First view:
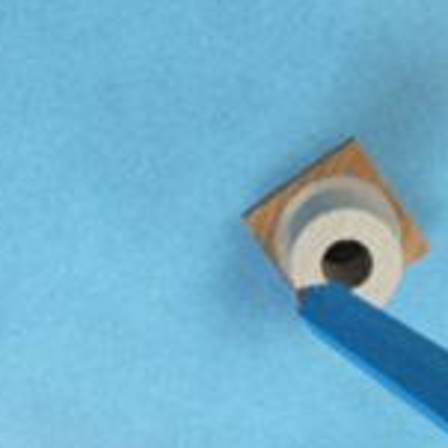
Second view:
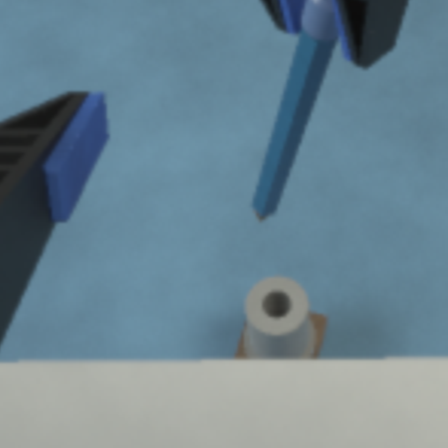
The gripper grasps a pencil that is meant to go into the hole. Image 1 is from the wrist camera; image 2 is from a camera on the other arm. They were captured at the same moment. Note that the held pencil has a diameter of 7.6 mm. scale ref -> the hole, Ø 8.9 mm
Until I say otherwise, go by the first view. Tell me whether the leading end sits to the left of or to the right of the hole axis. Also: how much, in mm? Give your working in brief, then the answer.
Leading end at x=297, y=290, hole at x=347, y=264
Gap along the axis ≈ 32.3 mm
Pushed straight in, it lands at x=290, y=247
Its miss has a component of 55.6 px left
Scale that way ≈ 6.04 px/mm
Offset = 55.6 / 6.04 = 9.2 mm
Answer: 9.2 mm left
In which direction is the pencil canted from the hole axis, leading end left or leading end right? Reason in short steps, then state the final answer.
Leading end at x=297, y=290
50 mm back along its center line: x=424, y=375
If it were straight, that would be at x=314, y=389
The difference has a component of 111.5 px right
At about 9.1 px/mm, that's 111.5 / 9.1 = 12.3 mm
Its back end leans asin(12.3 / 50) = 14° that way, so its leading end points left
Answer: Left
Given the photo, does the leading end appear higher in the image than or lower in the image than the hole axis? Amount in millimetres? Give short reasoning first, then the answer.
Leading end at x=297, y=290, hole at x=347, y=264
Gap along the axis ≈ 32.3 mm
Pushed straight in, it lands at x=290, y=247
Its miss has a component of 21.1 px toward the top of the picture
Scale that way ≈ 5.93 px/mm
Offset = 21.1 / 5.93 = 3.6 mm
Answer: 3.6 mm higher
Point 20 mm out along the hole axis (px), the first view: x=356, y=290
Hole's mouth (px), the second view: x=276, y=304
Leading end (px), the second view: x=259, y=220
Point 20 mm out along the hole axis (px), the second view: x=274, y=272
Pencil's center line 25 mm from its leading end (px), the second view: x=271, y=184
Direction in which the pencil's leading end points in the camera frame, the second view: [-0.13, 0.46, 0.88]
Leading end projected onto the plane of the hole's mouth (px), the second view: x=265, y=276
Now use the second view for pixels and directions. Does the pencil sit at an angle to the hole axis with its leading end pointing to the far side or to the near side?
Far side
